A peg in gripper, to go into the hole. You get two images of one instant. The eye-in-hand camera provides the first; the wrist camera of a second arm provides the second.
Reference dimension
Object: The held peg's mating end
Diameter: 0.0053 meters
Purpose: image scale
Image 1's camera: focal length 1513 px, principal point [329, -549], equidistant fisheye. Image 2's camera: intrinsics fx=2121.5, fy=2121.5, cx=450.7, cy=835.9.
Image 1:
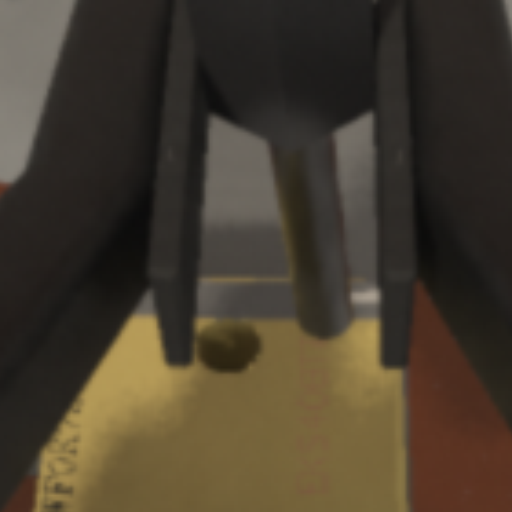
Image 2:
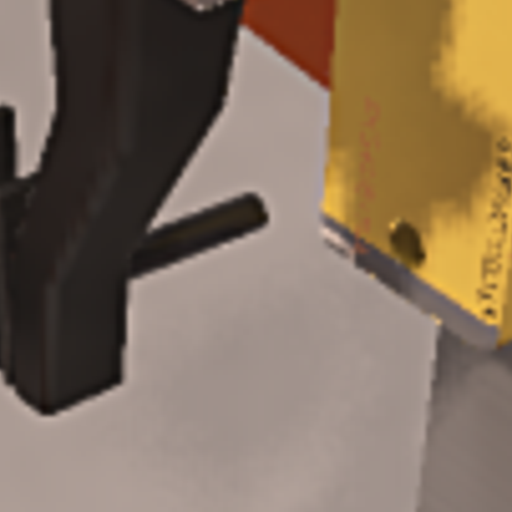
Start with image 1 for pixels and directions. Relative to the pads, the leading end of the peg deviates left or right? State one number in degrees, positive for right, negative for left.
3

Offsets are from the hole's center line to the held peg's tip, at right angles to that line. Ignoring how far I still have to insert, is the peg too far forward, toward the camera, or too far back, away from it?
It's too far forward.

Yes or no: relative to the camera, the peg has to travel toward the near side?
No

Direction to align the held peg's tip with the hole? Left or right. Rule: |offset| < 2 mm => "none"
Left

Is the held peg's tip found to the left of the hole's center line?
No

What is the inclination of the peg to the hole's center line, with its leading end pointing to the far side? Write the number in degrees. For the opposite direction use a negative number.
4

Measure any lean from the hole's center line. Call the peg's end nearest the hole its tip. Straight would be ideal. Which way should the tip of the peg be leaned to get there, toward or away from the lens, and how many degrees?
Toward the lens, 4°

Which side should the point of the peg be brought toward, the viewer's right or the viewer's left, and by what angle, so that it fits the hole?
The viewer's left, 3°

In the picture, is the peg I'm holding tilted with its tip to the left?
No

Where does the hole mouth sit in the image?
[227, 344]

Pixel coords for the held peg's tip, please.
[325, 315]

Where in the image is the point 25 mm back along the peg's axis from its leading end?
[308, 189]

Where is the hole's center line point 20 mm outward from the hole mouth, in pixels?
[217, 251]

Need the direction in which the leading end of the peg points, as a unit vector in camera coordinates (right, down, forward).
[0.05, 0.85, 0.52]

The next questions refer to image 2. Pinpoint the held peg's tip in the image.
[254, 211]

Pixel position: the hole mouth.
[406, 246]

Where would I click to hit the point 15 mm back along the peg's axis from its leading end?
[174, 242]

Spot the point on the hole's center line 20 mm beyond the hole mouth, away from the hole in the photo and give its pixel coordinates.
[303, 292]

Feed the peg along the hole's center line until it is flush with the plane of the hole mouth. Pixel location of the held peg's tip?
[360, 166]

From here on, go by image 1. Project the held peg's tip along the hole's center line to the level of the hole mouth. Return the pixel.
[325, 405]
